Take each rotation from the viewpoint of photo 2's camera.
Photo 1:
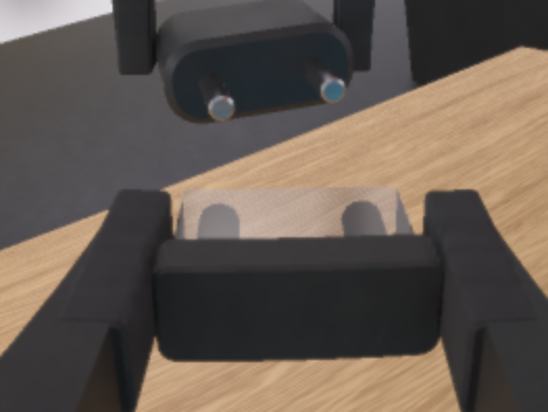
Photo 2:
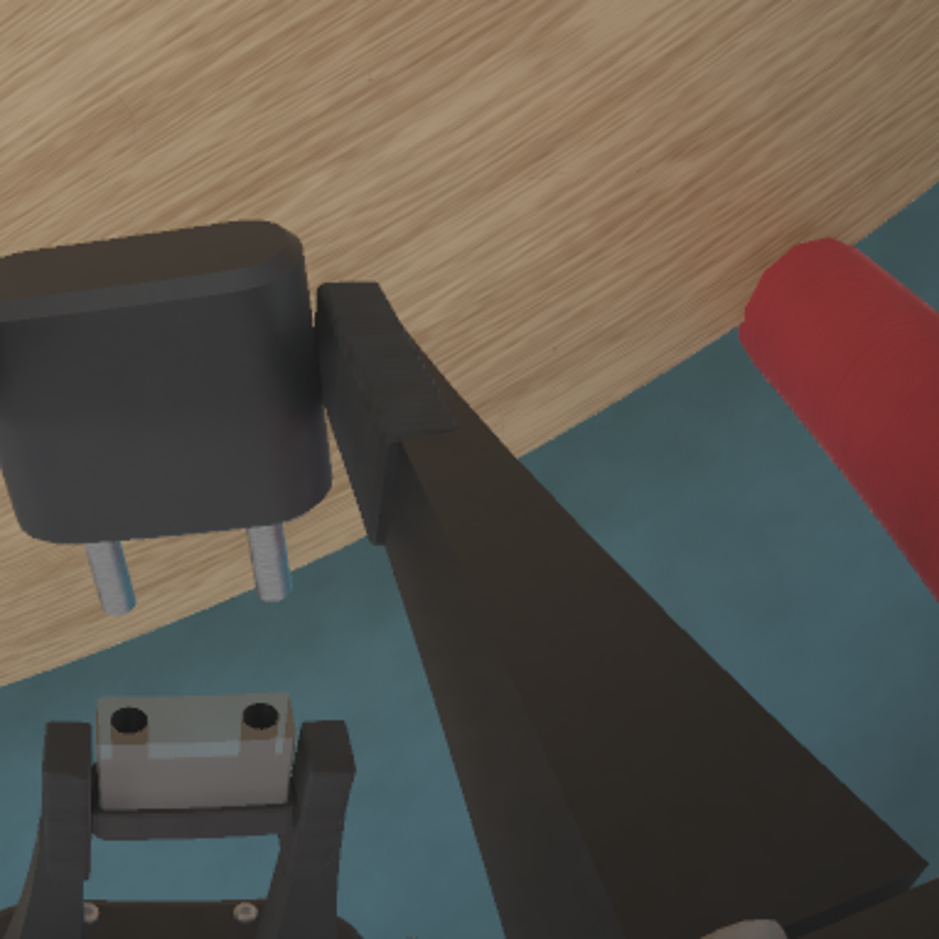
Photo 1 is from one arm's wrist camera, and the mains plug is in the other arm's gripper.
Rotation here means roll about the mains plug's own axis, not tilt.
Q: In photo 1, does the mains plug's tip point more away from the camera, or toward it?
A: Toward

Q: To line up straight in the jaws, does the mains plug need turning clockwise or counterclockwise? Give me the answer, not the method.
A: Counterclockwise
